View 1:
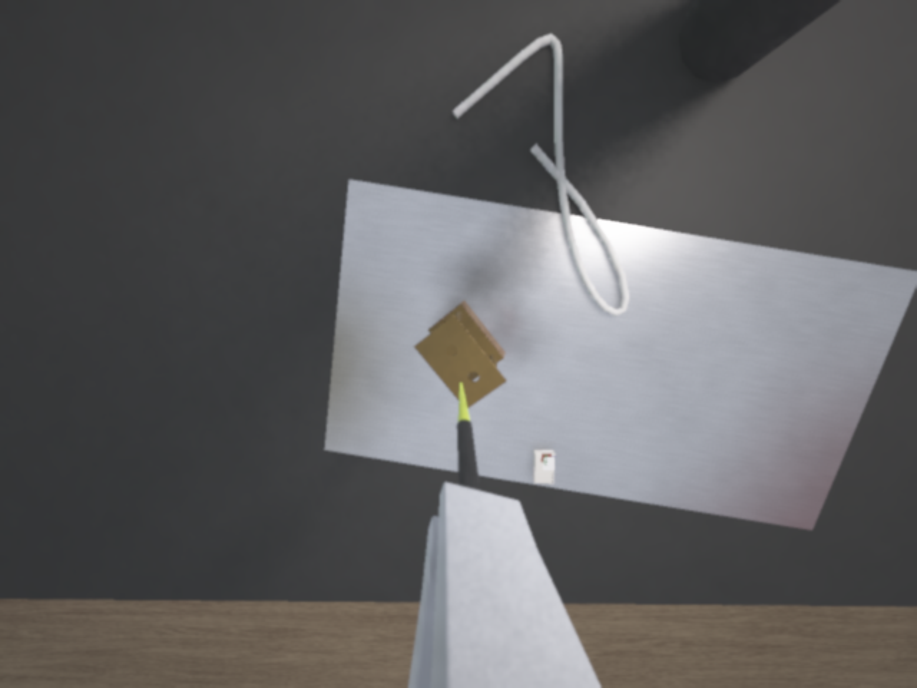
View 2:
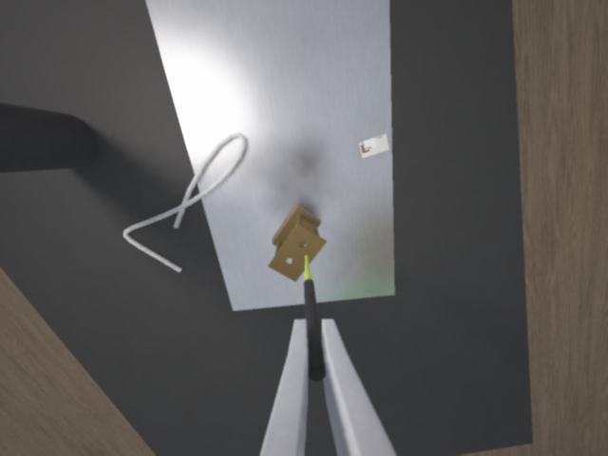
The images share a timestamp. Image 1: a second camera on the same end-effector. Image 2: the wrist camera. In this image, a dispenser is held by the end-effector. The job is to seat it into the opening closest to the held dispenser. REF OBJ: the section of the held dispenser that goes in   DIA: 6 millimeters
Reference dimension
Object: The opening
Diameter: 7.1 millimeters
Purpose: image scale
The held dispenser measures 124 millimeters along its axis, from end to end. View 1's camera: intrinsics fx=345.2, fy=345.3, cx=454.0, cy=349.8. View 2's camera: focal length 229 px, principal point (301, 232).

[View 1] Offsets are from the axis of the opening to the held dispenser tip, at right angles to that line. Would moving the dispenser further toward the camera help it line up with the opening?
Yes
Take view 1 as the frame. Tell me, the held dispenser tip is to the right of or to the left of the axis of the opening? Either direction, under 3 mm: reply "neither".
left
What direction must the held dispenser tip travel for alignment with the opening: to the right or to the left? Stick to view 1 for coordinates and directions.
right
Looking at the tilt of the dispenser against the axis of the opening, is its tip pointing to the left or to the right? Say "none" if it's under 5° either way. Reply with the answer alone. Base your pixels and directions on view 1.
left
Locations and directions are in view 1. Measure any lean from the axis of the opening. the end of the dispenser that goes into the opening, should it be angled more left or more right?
right
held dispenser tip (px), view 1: (461, 383)
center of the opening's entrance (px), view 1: (473, 377)
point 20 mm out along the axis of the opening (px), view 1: (471, 388)
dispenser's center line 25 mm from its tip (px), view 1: (462, 400)
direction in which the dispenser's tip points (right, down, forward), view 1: [-0.01, -0.26, 0.97]
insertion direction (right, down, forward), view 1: [0.10, -0.24, 0.97]
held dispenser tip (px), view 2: (306, 255)
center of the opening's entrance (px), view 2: (302, 244)
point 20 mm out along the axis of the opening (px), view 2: (303, 254)
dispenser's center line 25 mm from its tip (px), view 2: (307, 266)
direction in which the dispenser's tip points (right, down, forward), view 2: [-0.01, -0.26, 0.97]
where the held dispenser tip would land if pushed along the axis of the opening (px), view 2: (305, 250)
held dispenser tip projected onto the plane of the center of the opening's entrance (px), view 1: (462, 378)
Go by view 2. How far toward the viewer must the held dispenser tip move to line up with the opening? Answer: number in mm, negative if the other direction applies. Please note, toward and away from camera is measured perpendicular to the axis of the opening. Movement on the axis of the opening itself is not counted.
6
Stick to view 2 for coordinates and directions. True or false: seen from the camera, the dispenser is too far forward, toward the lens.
False
